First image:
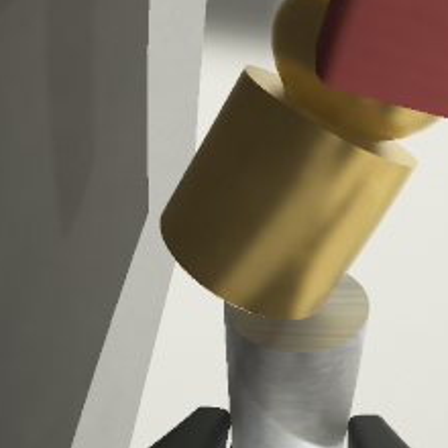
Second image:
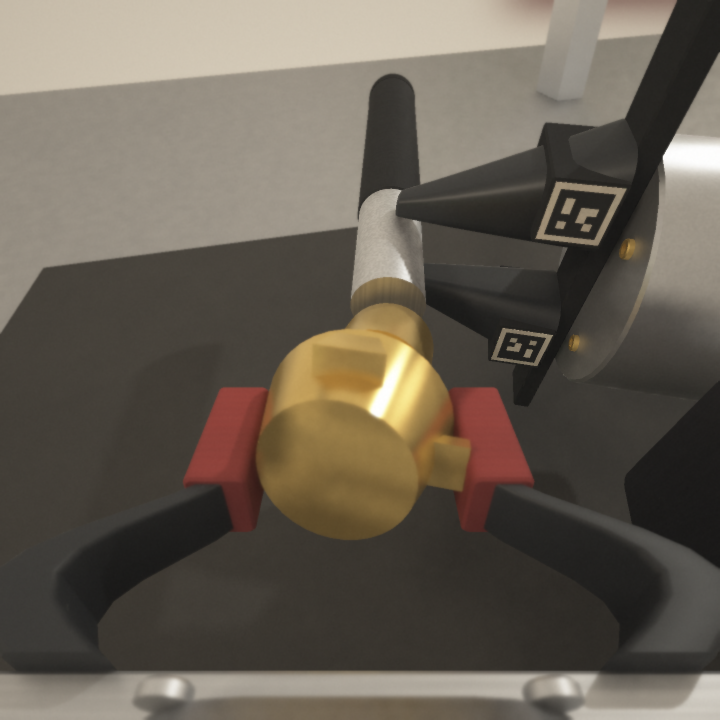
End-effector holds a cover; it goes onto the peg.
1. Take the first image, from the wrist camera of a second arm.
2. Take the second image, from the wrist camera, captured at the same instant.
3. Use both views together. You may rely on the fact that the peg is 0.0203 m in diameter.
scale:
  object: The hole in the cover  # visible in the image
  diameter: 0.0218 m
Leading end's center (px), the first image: [243, 257]
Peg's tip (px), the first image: [296, 301]
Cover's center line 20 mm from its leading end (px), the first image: [320, 134]
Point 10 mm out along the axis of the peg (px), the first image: [300, 247]
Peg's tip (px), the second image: [387, 306]
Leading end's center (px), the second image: [387, 346]
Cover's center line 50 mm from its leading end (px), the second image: [345, 448]
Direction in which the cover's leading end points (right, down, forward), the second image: [0.20, -0.37, 0.91]
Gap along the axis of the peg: 7.9 mm
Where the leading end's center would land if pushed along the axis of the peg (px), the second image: [388, 325]
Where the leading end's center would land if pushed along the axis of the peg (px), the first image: [243, 300]
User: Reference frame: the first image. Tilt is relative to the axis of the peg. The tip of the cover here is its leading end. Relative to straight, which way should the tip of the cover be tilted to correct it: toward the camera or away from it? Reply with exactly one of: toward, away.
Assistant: away
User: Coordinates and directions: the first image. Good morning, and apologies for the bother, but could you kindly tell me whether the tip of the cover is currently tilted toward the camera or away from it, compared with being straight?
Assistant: Toward
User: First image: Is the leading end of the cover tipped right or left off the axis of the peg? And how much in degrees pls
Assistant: Left, 28°
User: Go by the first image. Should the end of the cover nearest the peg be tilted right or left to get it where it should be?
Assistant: right
